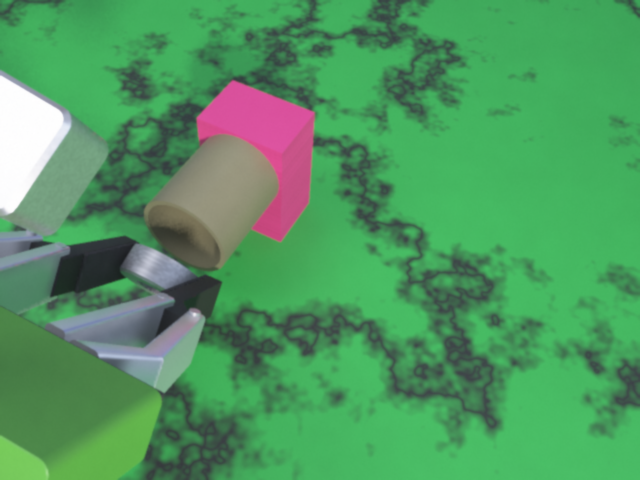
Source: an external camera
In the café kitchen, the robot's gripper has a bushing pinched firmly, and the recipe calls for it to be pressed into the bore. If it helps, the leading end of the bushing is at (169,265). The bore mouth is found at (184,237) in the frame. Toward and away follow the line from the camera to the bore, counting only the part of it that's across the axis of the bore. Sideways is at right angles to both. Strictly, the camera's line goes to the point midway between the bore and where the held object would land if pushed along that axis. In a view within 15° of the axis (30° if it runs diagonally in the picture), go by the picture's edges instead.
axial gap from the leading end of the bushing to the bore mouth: 12.8 mm
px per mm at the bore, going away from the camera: 1.0
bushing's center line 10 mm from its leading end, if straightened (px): (157,280)
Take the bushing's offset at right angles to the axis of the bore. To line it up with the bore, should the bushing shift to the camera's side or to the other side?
the camera's side
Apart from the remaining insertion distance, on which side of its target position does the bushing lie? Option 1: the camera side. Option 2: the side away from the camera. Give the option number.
2
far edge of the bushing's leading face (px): (164,268)
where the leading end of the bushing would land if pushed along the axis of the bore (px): (184,246)
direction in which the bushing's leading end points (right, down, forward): [0.46, -0.84, 0.28]
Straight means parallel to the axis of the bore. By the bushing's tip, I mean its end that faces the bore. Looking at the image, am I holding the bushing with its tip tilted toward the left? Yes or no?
Yes
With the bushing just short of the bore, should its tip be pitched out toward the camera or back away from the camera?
Back away from the camera
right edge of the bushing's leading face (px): (203,285)
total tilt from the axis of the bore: 19 degrees
